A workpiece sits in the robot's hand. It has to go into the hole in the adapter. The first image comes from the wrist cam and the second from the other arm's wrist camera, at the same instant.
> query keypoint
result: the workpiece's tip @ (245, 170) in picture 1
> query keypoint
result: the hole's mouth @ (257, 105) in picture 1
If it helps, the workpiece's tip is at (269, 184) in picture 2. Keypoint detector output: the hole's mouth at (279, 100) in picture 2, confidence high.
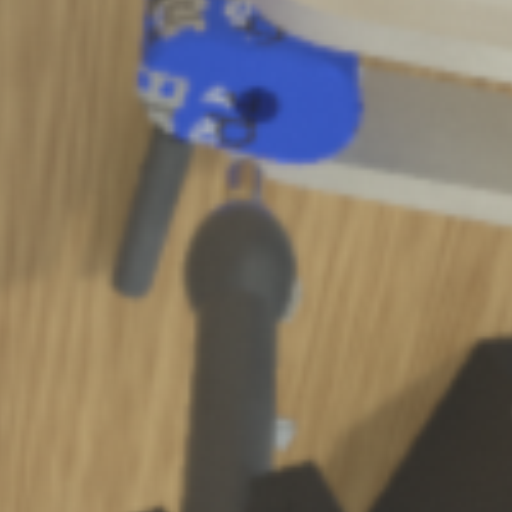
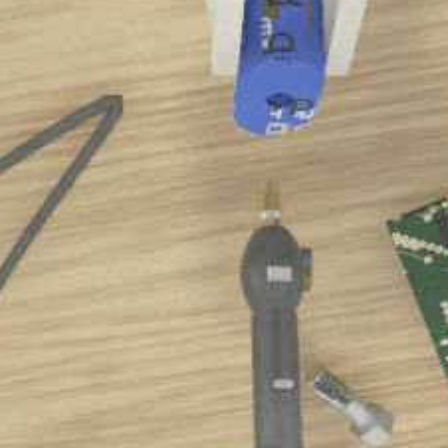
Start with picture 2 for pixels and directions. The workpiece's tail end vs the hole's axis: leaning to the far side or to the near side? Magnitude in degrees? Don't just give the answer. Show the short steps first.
Tip at (269, 184)
30 mm back along its center line: (276, 383)
If it were straight, that would be at (274, 382)
The difference has a component of 1.1 px to the far side
At about 2.15 px/mm, that's 1.1 / 2.15 = 0.5 mm
Its tail end leans asin(0.5 / 30) = 1° that way, so its tip points to the near side
Final answer: far side, 1°
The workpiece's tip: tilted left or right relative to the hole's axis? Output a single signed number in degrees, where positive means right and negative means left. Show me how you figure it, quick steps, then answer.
Tip at (269, 184)
30 mm back along its center line: (276, 383)
If it were straight, that would be at (274, 382)
The difference has a component of 2.2 px right
At about 7.29 px/mm, that's 2.2 / 7.29 = 0.3 mm
Its tail end leans asin(0.3 / 30) = 1° that way, so its tip points left
Final answer: -1
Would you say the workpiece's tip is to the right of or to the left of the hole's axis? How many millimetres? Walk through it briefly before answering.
Tip at (269, 184), hole at (279, 100)
Gap along the axis ≈ 12.8 mm
Pushed straight in, it lands at (268, 105)
Its miss has a component of 11.8 px left
Scale that way ≈ 6.84 px/mm
Offset = 11.8 / 6.84 = 1.7 mm
Final answer: left, 1.7 mm
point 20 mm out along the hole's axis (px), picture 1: (254, 238)
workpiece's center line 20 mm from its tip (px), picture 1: (237, 320)
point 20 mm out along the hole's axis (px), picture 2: (282, 226)
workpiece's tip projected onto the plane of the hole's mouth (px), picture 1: (247, 88)
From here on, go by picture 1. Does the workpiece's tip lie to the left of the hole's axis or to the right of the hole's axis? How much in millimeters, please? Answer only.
left, 0.9 mm
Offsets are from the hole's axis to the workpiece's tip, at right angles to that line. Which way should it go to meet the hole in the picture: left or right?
Right
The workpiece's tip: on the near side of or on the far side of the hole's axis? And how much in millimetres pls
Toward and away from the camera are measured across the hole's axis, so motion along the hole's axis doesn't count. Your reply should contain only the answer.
near side, 1.8 mm
